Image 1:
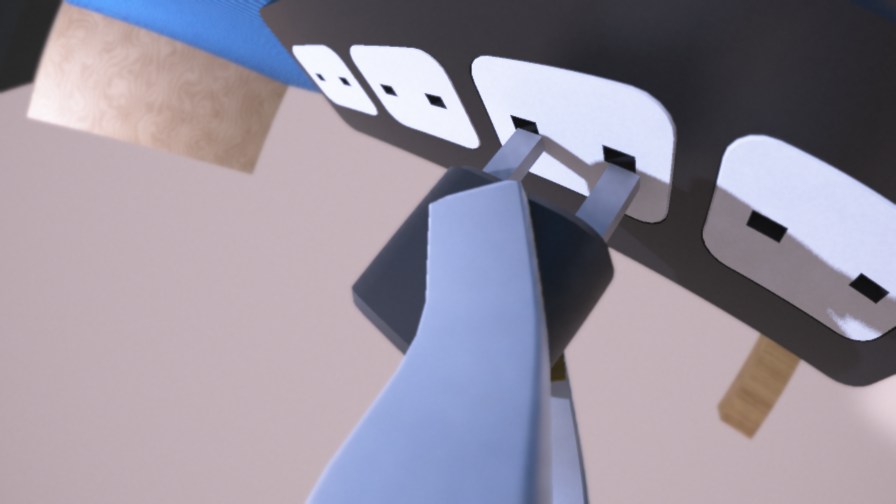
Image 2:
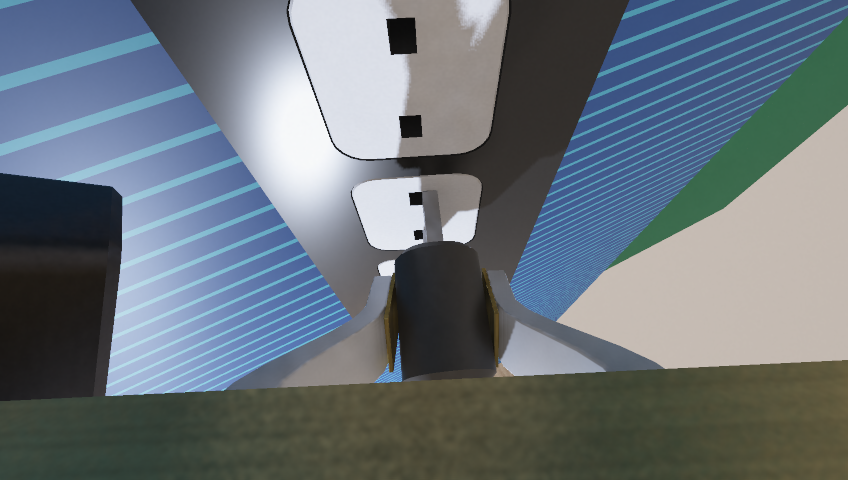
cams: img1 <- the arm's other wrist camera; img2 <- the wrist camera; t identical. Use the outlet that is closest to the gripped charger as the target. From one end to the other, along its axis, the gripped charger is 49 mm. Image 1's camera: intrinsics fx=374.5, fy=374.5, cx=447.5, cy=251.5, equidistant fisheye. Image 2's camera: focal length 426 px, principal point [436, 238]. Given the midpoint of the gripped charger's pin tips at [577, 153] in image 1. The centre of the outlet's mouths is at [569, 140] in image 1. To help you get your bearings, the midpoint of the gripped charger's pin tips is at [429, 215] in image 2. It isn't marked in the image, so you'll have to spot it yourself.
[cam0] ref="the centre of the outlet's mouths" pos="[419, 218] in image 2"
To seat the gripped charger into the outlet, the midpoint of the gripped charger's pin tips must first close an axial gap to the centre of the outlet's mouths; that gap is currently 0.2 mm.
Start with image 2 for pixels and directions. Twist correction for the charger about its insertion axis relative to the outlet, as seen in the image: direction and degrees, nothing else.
counterclockwise 1.9°

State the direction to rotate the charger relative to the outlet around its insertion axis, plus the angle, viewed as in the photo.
counterclockwise, 1.9°
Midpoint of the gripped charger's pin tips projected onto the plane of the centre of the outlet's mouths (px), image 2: [429, 215]

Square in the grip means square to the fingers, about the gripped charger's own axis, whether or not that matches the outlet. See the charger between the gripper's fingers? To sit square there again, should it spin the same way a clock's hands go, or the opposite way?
It should spin the opposite way to a clock's hands, by 2.6°.

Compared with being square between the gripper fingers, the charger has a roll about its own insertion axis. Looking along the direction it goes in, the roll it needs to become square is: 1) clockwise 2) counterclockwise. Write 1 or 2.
2

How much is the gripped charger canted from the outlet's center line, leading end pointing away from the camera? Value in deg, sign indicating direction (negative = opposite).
0.0
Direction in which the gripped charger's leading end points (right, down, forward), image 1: [0.62, -0.78, 0.12]
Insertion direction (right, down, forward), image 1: [0.63, -0.76, 0.15]
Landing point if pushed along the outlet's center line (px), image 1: [577, 152]
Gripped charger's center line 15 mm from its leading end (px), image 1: [536, 209]
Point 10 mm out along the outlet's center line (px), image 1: [541, 175]

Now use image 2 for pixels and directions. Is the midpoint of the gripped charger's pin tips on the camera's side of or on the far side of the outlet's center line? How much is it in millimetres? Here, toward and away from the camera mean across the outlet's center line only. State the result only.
Camera's side, 1.5 mm
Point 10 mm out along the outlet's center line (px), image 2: [421, 248]
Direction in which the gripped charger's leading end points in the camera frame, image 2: [-0.10, -0.89, 0.44]
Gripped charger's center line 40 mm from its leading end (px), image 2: [444, 354]

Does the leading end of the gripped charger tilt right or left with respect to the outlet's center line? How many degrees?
Left, 2.1 degrees

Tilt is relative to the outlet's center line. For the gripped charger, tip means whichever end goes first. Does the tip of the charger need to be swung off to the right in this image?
Yes.

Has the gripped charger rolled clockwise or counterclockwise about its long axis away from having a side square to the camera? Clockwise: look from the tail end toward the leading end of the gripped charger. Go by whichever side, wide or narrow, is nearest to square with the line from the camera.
Clockwise

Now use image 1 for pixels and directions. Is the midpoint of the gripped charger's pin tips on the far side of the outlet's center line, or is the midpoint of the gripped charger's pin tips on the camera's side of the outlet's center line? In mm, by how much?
Far side, 1.6 mm

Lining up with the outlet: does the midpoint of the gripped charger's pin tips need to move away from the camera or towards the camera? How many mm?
Towards, 1.6 mm
